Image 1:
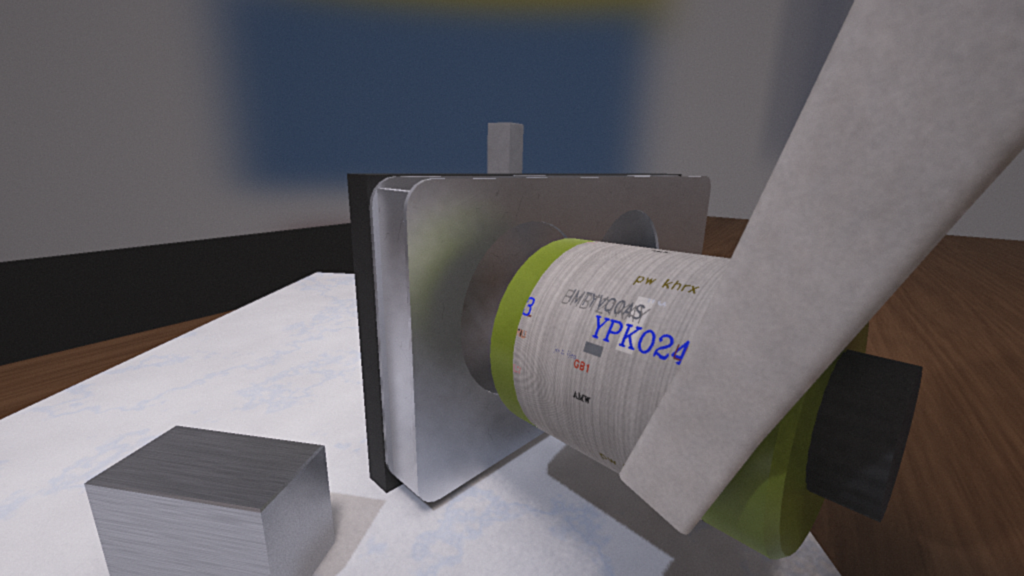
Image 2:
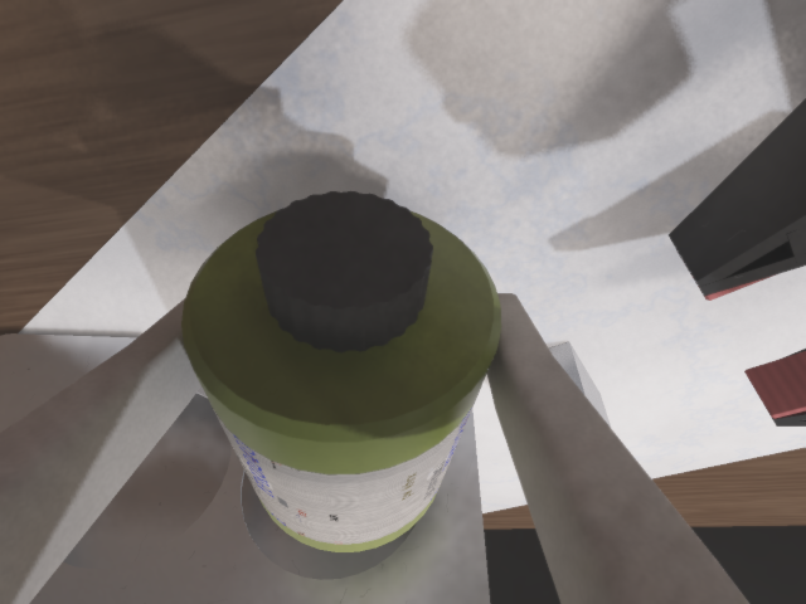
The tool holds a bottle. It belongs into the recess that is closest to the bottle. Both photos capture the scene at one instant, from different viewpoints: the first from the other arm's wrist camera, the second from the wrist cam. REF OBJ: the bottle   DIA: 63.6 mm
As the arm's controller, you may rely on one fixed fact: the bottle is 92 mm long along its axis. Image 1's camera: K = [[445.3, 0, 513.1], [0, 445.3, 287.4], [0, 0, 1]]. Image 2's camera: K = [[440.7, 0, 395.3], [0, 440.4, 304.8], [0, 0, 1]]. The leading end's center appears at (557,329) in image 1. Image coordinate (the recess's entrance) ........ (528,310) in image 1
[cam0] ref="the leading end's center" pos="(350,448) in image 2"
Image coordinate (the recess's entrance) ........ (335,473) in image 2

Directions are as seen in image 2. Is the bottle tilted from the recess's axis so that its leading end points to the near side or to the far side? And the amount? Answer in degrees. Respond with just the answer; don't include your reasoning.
3 deg to the far side
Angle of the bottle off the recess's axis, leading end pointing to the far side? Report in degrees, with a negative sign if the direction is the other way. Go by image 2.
3
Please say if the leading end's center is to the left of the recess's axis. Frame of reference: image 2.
no
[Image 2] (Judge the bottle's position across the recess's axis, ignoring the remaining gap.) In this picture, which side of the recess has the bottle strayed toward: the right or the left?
It has strayed toward the right.
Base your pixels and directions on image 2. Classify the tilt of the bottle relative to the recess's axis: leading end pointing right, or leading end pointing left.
left
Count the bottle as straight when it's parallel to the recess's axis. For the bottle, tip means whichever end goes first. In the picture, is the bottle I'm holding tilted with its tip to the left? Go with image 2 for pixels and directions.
Yes
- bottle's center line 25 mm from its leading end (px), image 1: (618,350)
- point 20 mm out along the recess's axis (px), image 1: (570,323)
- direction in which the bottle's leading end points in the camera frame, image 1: [-0.68, -0.18, 0.71]
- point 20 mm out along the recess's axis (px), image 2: (329,449)
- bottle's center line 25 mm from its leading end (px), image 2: (349,413)
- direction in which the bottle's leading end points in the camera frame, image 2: [-0.07, 0.65, 0.75]
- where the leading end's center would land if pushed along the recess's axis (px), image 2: (354,471)
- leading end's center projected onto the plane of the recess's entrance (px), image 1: (516,316)
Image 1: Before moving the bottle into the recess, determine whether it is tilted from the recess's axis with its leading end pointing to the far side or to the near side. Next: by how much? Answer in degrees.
4 deg to the far side
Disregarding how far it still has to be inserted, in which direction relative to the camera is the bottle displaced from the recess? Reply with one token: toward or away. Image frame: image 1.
toward
